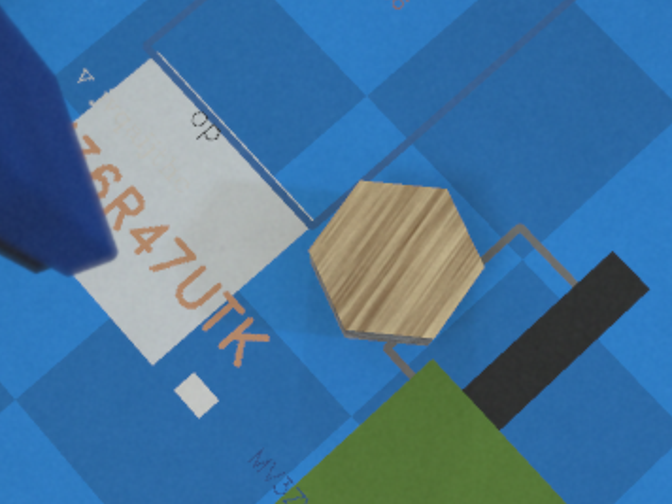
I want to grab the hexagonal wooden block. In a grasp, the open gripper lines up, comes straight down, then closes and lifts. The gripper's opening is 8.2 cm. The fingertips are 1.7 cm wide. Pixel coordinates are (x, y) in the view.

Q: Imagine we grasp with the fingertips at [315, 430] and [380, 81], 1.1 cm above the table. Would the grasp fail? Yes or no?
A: No
